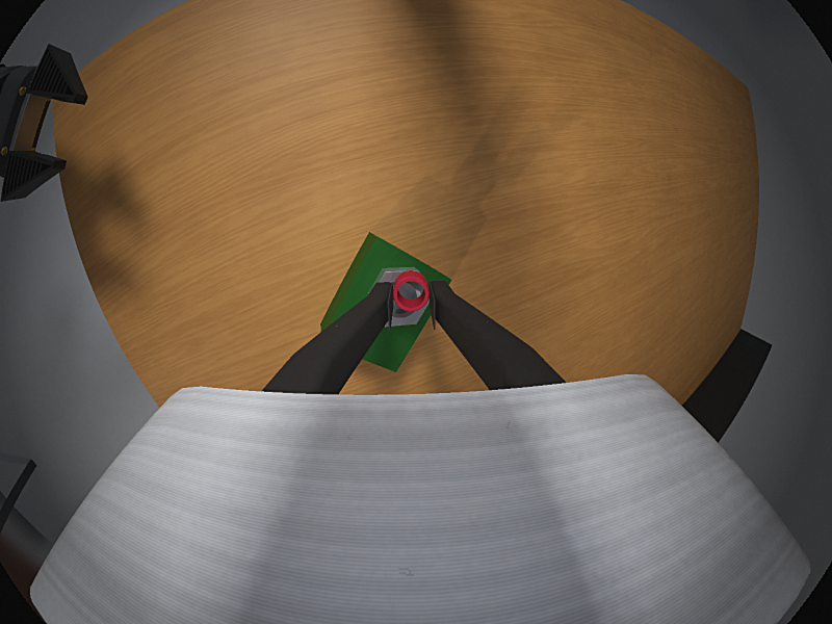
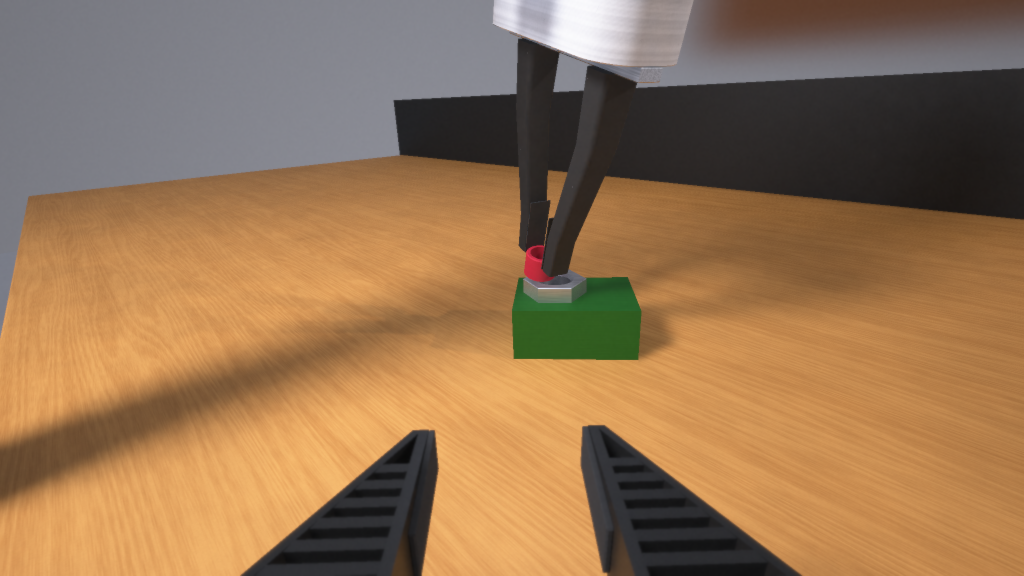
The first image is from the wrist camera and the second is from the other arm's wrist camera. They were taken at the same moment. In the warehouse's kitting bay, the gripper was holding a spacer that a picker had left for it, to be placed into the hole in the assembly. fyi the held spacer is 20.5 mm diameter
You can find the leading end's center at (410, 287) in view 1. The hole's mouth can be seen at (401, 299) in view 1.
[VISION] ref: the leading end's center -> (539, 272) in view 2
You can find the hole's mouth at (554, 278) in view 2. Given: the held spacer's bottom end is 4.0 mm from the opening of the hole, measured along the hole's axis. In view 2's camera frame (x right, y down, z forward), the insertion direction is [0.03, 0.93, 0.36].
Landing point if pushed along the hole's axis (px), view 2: (539, 278)
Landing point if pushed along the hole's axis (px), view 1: (409, 285)
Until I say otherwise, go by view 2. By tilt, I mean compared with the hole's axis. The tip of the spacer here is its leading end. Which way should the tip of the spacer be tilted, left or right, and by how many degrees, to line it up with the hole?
Right, 8.0 degrees
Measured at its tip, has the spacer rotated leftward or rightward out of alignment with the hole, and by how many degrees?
Leftward, 8.0°
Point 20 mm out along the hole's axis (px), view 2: (554, 249)
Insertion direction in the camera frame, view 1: [-0.30, -0.35, 0.89]
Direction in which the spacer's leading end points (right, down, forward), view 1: [-0.02, -0.36, 0.93]
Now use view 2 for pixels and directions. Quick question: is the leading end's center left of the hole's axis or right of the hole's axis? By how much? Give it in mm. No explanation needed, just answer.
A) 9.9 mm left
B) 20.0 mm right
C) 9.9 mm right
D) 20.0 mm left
A
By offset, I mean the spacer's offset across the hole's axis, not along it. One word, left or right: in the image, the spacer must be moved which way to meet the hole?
right
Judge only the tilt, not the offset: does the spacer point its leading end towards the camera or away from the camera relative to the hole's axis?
Away
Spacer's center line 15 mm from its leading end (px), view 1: (411, 294)
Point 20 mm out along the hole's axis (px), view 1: (410, 310)
